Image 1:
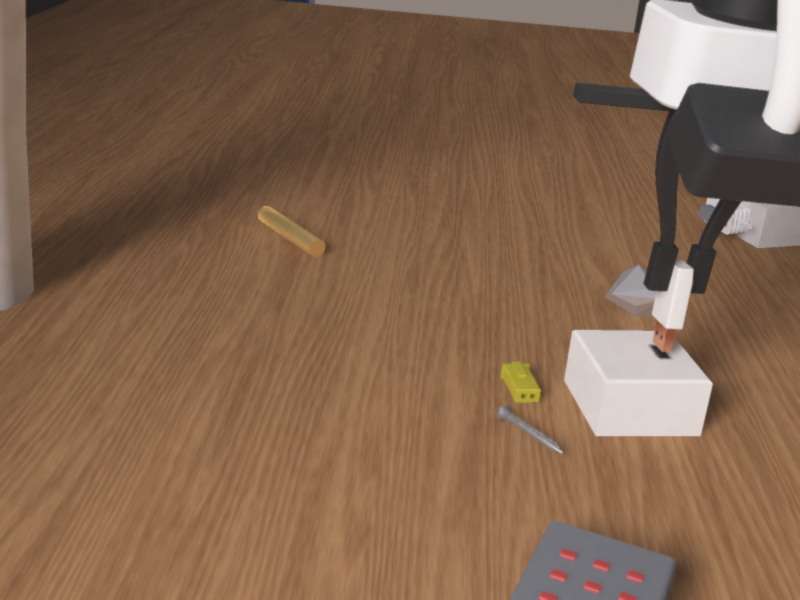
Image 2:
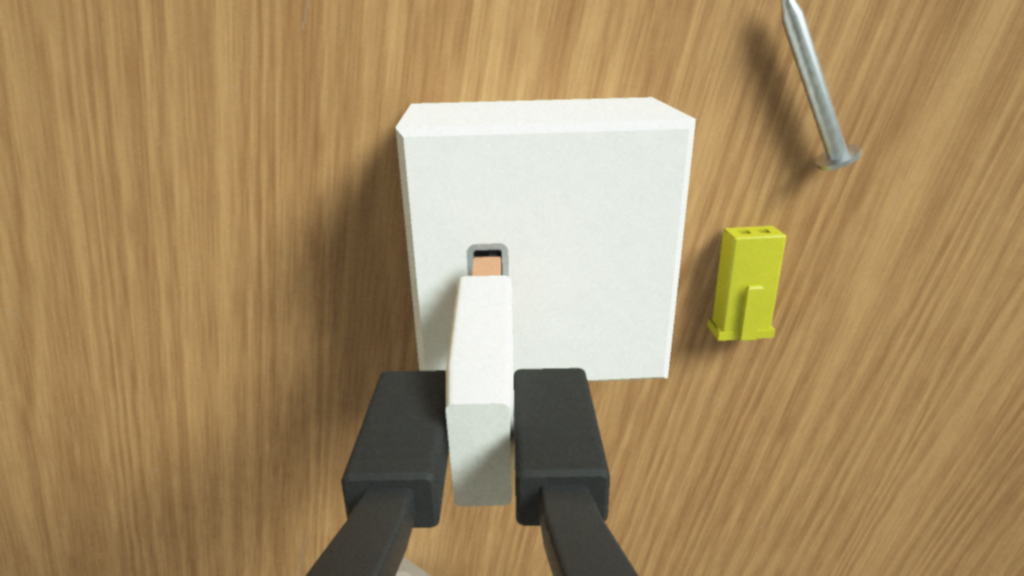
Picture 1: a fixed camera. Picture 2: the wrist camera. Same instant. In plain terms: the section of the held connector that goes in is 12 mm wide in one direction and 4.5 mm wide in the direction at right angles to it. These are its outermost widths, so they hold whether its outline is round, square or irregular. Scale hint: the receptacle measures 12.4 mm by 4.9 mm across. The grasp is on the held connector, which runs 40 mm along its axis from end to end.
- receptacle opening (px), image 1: [660, 351]
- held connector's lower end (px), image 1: [661, 347]
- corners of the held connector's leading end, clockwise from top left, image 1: [651, 341], [661, 342], [671, 352], [661, 352]
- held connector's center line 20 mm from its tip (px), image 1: [670, 305]
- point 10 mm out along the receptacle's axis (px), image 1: [664, 331]
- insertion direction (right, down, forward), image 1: [-0.08, 0.91, 0.41]
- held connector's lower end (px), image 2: [488, 287]
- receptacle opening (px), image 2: [488, 282]
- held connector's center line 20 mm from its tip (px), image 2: [485, 356]
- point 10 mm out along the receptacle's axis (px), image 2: [490, 308]
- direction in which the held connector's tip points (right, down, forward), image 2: [-0.01, -0.50, 0.87]
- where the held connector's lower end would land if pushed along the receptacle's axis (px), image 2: [488, 281]
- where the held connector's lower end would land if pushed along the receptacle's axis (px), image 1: [660, 352]

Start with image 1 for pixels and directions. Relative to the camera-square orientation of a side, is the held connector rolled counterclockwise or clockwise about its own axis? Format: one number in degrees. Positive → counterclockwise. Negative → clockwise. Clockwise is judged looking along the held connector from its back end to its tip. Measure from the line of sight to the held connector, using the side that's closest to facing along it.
26

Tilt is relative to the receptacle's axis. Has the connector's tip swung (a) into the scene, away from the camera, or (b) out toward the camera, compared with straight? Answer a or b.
b

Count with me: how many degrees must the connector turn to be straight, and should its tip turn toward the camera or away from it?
5 degrees, away from the camera.

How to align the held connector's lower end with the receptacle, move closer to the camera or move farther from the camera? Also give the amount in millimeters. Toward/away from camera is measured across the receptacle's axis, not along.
0 mm

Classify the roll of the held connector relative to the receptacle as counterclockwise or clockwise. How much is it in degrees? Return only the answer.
0 deg

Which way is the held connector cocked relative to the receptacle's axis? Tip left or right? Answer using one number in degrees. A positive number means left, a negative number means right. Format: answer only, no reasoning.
0

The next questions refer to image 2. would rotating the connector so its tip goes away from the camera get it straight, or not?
yes
